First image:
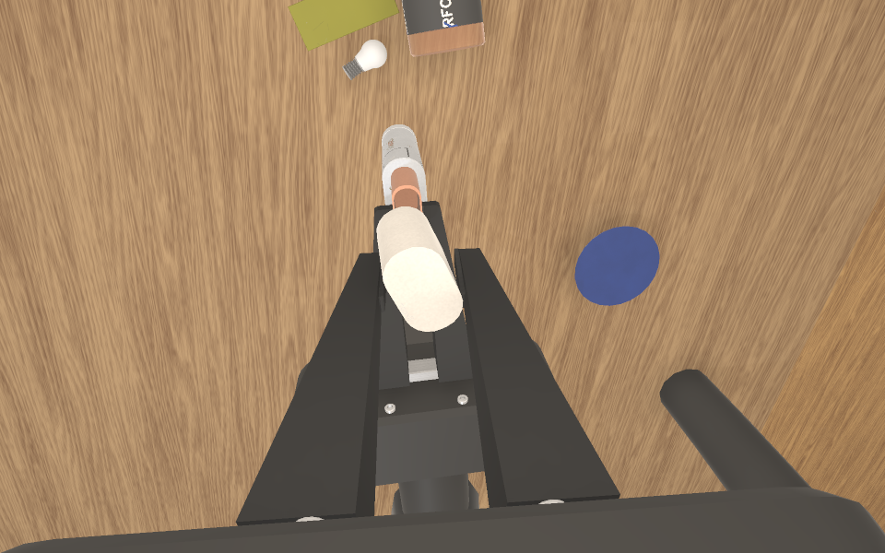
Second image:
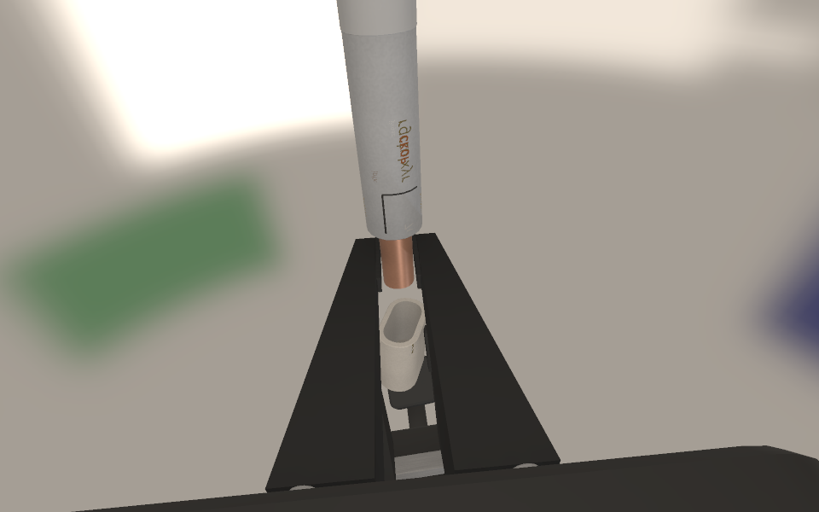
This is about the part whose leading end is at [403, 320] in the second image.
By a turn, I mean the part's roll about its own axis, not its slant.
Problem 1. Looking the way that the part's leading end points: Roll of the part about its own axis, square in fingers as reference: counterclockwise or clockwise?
Counterclockwise
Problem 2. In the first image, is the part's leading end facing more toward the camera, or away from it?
Away
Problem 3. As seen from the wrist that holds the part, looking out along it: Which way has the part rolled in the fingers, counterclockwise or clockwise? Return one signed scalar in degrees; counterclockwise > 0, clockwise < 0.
23
